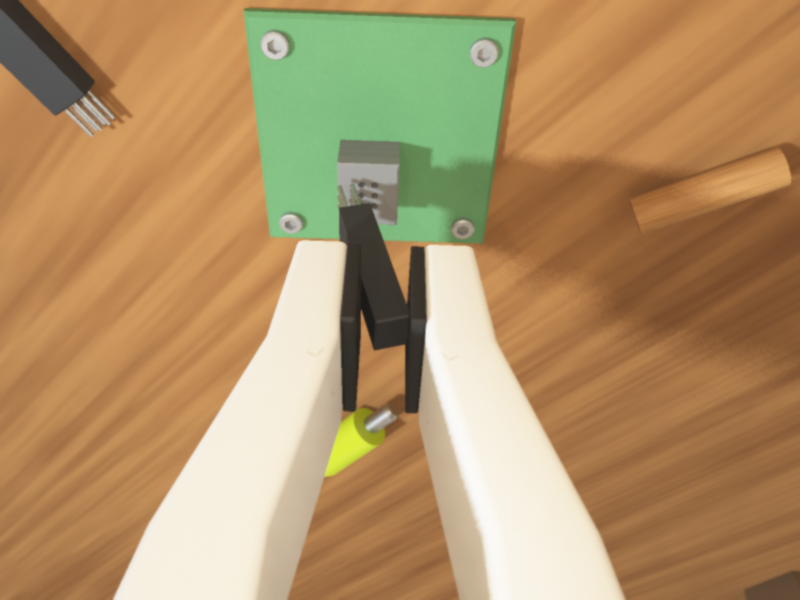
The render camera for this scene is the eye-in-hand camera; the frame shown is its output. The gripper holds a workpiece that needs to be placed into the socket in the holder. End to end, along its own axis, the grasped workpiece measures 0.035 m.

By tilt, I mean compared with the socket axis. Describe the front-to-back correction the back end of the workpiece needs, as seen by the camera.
Leaning toward the camera

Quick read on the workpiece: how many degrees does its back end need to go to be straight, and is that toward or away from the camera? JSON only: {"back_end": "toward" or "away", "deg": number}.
{"back_end": "toward", "deg": 7.6}

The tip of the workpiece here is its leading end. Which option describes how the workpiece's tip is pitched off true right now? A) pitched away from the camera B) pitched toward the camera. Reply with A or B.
B

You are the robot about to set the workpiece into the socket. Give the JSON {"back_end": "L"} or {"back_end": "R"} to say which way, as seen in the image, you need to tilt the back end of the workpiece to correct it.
{"back_end": "L"}

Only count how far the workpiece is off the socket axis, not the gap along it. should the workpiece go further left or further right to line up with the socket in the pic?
further right

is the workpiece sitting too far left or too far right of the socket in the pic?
too far left

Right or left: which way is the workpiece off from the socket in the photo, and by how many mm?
Left, 4.5 mm

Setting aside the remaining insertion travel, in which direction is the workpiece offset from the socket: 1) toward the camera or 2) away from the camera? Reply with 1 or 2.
1

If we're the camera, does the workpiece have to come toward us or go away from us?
away from us
